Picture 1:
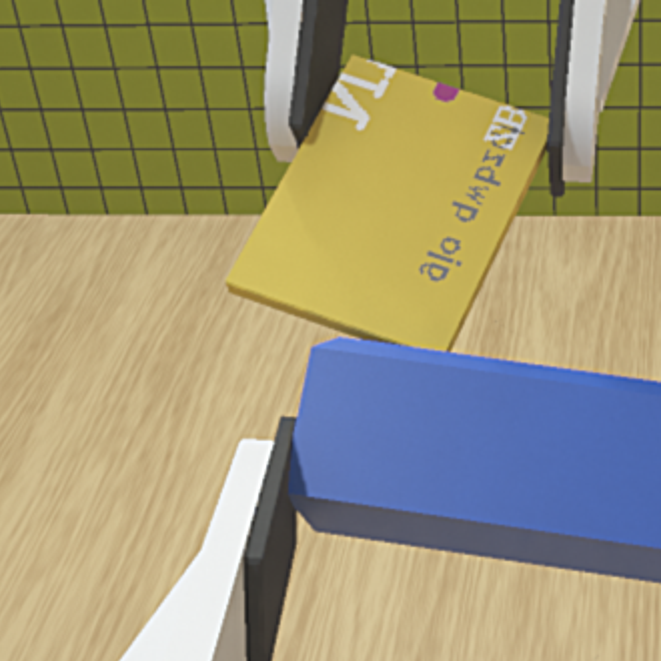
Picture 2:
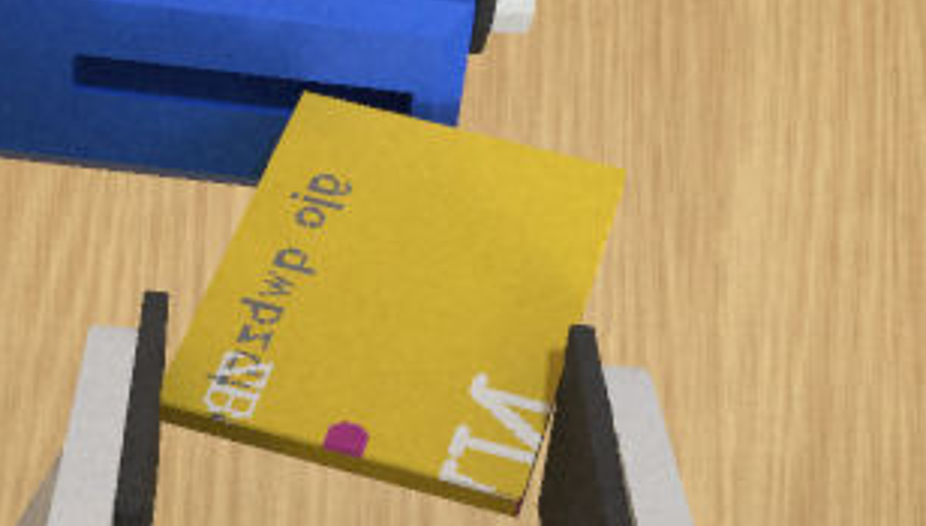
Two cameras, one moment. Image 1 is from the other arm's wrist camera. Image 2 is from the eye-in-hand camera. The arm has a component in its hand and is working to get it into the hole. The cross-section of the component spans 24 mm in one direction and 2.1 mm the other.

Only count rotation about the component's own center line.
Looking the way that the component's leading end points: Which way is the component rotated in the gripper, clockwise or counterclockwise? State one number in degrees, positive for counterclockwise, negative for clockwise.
2
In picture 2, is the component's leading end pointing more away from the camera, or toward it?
away
